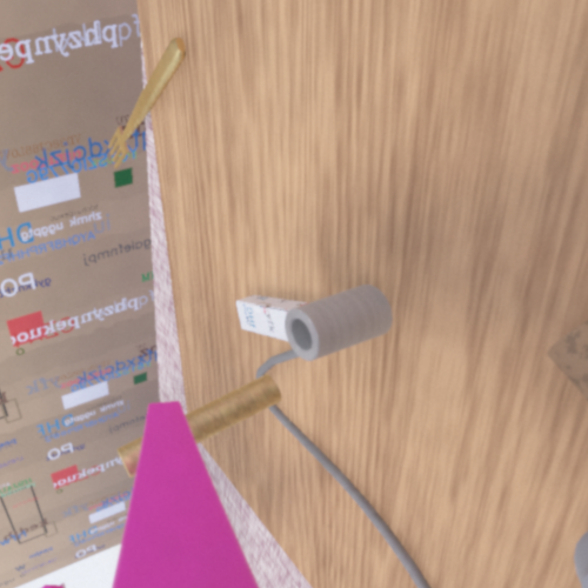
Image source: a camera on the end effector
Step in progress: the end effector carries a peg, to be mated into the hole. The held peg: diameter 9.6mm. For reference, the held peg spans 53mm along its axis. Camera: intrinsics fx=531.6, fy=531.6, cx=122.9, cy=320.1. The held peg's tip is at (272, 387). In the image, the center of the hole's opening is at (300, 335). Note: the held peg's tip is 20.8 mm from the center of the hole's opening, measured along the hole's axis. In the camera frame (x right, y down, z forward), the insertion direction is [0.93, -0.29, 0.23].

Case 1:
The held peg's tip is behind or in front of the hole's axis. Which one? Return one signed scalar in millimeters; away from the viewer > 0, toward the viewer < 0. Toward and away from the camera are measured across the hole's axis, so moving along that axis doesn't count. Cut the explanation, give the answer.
-7.7

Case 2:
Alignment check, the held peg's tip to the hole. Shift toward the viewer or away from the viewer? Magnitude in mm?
Away, 7.7 mm

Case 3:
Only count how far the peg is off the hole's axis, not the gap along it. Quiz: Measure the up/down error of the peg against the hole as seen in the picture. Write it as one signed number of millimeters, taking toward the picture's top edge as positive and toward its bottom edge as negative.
-13.2 mm

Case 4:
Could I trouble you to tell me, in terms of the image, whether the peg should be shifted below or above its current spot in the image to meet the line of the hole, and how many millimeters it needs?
Above, 13.2 mm

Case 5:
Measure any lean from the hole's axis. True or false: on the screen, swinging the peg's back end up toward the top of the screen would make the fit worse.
False

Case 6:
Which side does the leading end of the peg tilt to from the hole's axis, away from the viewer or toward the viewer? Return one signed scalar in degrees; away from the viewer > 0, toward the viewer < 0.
-6

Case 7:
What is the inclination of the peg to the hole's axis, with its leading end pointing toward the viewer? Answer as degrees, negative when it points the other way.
+6

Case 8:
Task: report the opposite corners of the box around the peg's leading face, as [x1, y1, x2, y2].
[264, 374, 281, 401]

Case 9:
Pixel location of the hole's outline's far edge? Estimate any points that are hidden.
(292, 338)

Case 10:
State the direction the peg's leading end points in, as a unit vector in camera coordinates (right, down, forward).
[0.90, -0.41, 0.15]

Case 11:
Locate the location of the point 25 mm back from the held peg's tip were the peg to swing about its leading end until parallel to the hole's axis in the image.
(202, 414)

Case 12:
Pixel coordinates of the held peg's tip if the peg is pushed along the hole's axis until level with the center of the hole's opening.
(327, 367)

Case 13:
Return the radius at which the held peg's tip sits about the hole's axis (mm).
15.3 mm
